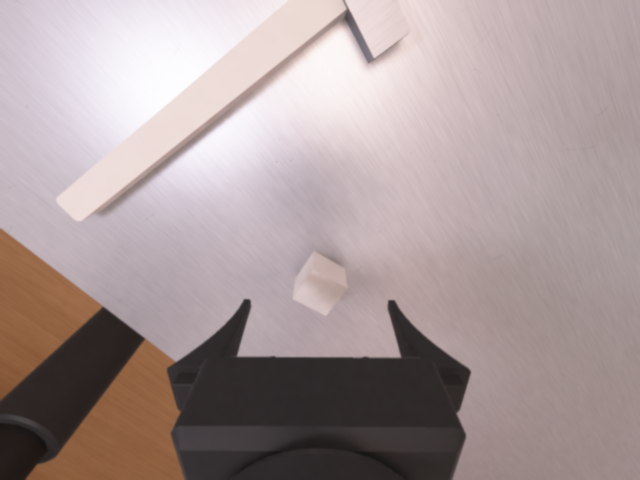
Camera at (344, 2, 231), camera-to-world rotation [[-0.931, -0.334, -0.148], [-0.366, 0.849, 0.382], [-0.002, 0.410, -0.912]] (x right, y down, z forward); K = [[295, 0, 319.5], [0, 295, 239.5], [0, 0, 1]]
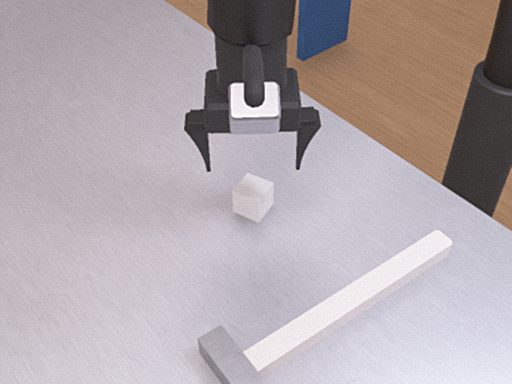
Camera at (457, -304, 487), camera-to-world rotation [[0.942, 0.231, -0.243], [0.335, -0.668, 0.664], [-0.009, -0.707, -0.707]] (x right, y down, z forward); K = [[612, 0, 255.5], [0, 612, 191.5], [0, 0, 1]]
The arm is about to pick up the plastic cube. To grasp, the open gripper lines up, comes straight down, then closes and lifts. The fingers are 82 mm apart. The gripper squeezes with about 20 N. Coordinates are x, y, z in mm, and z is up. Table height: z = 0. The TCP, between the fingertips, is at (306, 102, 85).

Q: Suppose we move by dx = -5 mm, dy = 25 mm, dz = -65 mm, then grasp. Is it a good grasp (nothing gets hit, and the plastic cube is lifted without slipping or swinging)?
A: Yes

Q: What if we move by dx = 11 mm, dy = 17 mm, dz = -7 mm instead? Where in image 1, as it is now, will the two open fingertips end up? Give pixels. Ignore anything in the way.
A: (229, 312) and (358, 313)

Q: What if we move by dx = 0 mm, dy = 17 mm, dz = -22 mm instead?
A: (250, 302) and (369, 303)

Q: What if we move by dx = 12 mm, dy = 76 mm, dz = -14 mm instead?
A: (211, 366) and (322, 367)

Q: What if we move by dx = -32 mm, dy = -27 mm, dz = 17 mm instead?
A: (316, 301) and (471, 302)

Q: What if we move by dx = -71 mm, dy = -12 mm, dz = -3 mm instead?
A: (366, 319) and (496, 320)

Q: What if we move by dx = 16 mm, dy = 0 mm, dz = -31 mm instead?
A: (238, 269) and (358, 269)

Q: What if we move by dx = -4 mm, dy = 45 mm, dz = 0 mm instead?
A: (238, 357) and (362, 358)

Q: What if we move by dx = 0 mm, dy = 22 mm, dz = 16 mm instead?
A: (234, 348) and (376, 349)
